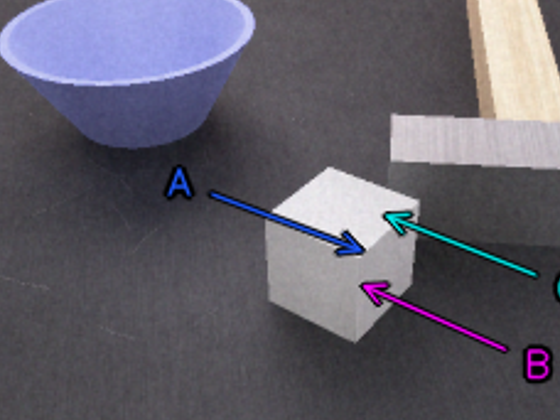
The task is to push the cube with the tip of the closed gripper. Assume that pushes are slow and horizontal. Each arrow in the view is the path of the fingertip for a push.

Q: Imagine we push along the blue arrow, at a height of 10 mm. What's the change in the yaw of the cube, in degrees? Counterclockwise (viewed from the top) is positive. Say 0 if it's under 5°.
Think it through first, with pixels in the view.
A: The push goes from (211, 194) to (360, 250).
In the view, it goes mostly right.
The center of mass is at (341, 252). Projected to the push's height, it's at (341, 265).
The push's line passes above the center of mass.
Pushing right, above the center of mass, turns it clockwise.
Answer: -38
